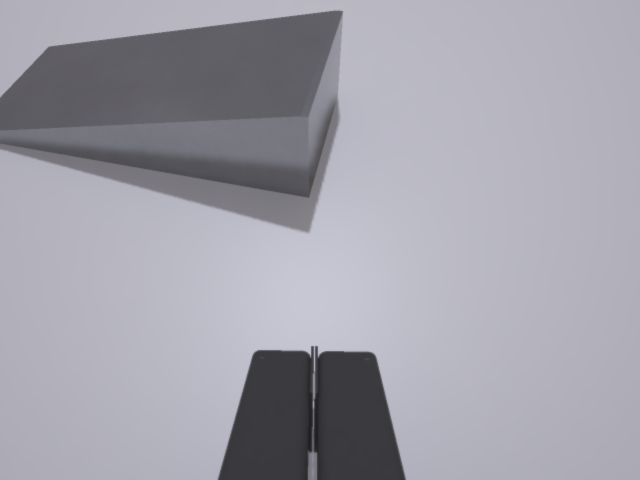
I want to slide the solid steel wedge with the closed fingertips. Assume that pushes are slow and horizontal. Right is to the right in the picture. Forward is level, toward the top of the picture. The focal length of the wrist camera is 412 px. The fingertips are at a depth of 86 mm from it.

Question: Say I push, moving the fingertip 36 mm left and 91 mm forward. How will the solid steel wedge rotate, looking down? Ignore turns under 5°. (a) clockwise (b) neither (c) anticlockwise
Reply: c
